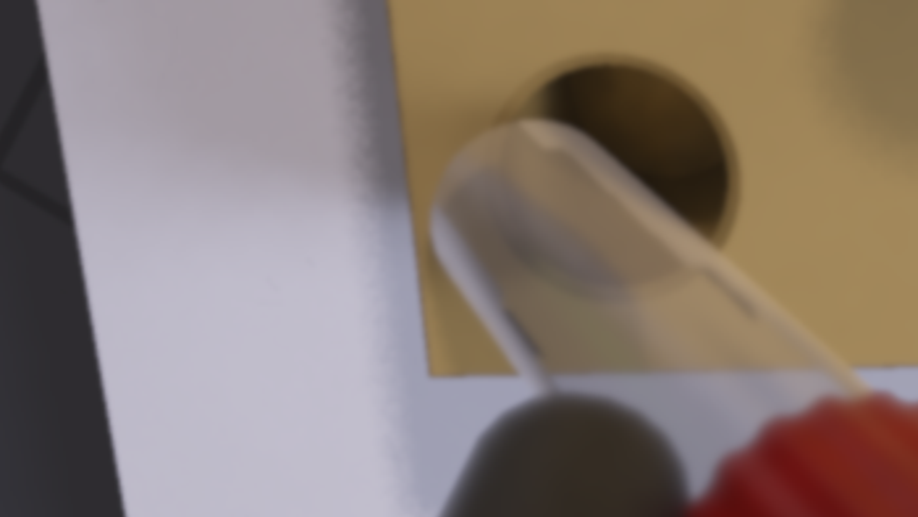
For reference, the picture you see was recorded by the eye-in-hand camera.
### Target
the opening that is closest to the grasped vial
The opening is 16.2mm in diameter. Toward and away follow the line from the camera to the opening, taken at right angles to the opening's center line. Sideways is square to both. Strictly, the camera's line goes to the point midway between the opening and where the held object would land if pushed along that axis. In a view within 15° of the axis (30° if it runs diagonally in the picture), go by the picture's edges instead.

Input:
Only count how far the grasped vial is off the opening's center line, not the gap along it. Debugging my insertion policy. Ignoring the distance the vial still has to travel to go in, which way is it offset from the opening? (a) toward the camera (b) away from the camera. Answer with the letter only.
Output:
b
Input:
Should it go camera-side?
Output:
Yes.
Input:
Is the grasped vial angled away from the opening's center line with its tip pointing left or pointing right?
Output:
left
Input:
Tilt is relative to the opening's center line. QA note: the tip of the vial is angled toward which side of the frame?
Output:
Left
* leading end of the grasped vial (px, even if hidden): (526, 212)
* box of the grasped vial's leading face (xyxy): [438, 126, 611, 296]
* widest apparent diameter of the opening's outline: 234 px
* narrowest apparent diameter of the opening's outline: 219 px
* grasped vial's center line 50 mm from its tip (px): (775, 490)
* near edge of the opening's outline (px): (671, 85)
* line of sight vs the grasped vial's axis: 20.5°
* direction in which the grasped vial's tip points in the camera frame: [-0.39, -0.34, 0.86]
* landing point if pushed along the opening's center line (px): (536, 197)
